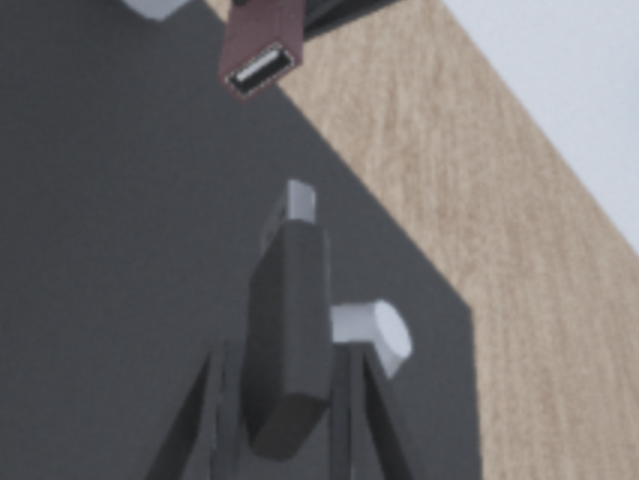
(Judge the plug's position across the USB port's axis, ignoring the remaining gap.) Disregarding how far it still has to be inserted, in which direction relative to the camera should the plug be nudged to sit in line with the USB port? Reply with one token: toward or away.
toward
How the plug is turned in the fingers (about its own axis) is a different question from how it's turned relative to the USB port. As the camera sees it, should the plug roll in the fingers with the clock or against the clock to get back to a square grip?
against the clock
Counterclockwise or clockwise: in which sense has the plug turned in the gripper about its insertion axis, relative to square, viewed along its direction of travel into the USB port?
Clockwise
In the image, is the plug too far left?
No
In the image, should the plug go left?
Yes
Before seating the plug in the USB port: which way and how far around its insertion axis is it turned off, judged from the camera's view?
counterclockwise 27°
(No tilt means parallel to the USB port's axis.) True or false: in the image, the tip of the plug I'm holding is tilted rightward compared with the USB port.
False
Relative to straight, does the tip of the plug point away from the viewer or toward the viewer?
toward
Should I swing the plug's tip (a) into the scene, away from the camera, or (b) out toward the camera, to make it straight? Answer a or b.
a
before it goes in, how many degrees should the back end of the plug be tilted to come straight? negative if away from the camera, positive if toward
+2°
